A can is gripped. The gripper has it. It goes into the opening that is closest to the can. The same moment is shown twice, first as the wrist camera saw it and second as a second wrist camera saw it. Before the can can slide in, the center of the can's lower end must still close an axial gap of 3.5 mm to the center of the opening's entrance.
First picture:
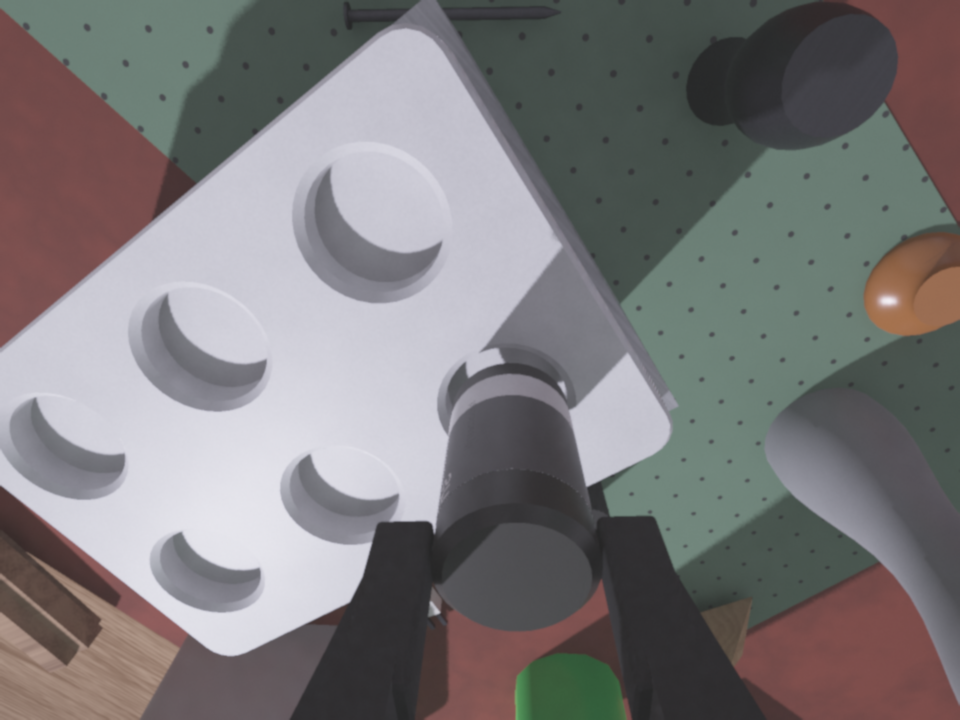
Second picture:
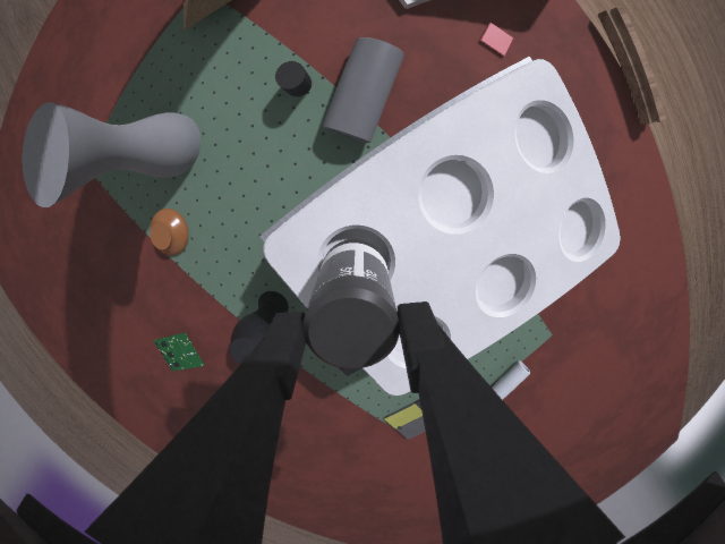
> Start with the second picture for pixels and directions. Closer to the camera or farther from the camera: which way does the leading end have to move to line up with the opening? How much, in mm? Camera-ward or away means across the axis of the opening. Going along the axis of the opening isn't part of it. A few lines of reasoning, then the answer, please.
The second picture: leading end at [354, 268], opening at [356, 263]
The first picture: leading end at [510, 410], opening at [506, 406]
Let g be the gap along the axis, d the offset away from the second picture's camera, and s the offset to the right in the second picture
s ≈ -0.7 mm
In the second picture it looks 2.4 mm out along the axis: 0.34 g + 0.94 d + 0.01 s = 2.4
In the first picture it looks 0.8 mm out along the axis: 0.51 g - 0.85 d - 0.11 s = 0.8
Solving: g = 3.5 mm, d = 1.3 mm
Answer: closer, 1.3 mm
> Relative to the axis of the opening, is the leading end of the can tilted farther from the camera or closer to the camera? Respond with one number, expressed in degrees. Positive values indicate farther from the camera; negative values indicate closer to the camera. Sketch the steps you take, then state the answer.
If it were straight, the can would be seen about 21° from end-on
It's seen about 21° from end-on
Its back end leans 21 - 21 = 0°
Answer: 0
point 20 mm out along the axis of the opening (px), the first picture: [507, 454]
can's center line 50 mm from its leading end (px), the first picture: [516, 573]
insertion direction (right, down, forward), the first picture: [0.03, -0.44, 0.90]
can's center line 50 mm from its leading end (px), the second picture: [351, 332]
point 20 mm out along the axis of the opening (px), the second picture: [355, 281]
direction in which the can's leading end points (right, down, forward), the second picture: [0.00, -0.37, 0.93]
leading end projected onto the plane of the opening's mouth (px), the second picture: [354, 265]
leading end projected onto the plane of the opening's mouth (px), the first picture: [509, 402]
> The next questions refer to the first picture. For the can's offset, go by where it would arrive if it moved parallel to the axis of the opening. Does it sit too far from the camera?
No.
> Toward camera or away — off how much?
1.1 mm toward the camera.
